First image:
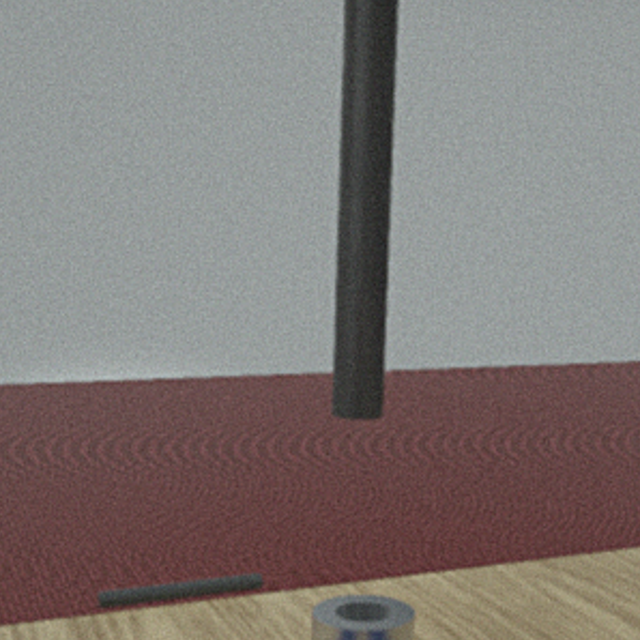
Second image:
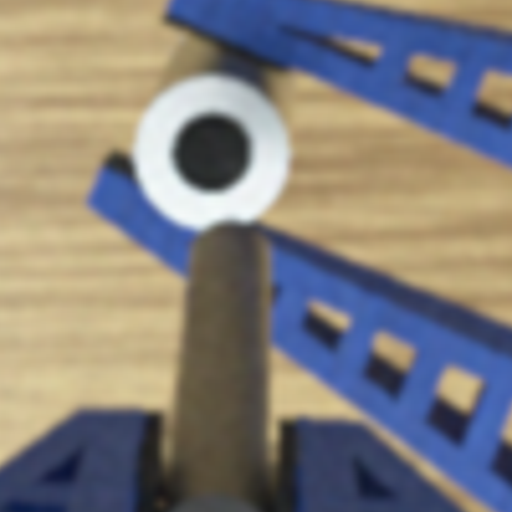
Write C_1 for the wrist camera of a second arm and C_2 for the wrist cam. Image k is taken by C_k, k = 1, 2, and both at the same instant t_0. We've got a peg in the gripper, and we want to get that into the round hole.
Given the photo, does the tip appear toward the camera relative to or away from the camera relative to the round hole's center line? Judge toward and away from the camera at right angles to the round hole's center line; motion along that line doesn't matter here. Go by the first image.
Toward

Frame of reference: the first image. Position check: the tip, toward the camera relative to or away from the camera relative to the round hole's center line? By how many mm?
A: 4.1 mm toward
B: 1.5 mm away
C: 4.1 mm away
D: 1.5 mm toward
A

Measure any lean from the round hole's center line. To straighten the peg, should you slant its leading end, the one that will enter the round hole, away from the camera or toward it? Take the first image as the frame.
toward

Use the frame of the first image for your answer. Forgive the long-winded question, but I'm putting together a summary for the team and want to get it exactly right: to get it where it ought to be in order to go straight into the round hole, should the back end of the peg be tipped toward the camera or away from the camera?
Away
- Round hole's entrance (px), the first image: [363, 611]
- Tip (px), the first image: [357, 414]
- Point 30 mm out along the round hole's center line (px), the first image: [368, 409]
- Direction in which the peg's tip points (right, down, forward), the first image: [-0.04, 0.99, 0.15]
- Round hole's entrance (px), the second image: [212, 153]
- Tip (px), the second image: [230, 258]
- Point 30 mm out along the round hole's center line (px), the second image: [193, 224]
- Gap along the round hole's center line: 30.0 mm
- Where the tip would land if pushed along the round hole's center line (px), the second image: [244, 183]
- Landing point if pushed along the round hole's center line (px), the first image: [352, 621]
